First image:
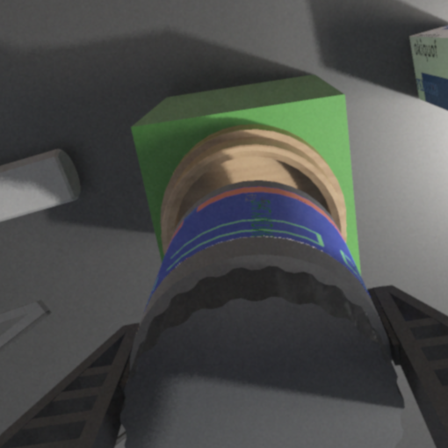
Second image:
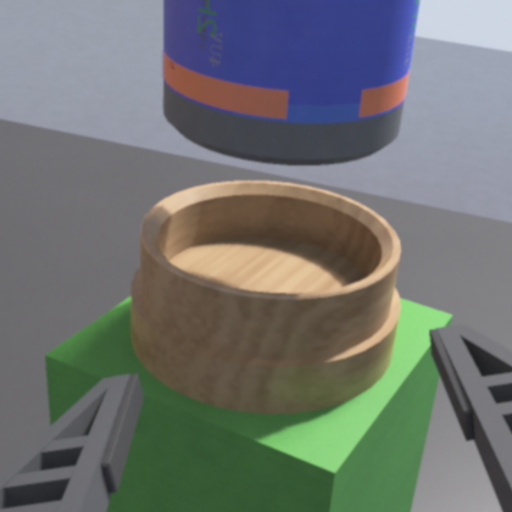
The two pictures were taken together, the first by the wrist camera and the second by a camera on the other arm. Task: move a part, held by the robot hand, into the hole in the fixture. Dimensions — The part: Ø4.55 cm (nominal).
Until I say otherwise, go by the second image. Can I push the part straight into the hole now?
Yes. It's lined up and straight, so slide it straight in.
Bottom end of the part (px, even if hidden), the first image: (257, 266)
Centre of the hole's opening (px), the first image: (254, 238)
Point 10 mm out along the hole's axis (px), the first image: (254, 250)
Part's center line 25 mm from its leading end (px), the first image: (258, 307)
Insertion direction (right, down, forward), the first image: [-0.02, -0.39, 0.92]
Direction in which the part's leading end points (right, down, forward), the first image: [-0.02, -0.39, 0.92]
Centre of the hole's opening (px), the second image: (271, 231)
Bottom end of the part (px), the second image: (281, 124)
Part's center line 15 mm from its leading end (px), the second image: (287, 46)
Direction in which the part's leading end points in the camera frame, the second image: [-0.08, 0.84, 0.53]
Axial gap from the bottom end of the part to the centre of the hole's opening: 22.6 mm
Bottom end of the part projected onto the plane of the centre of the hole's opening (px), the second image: (272, 230)
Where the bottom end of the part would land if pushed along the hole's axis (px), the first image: (256, 238)
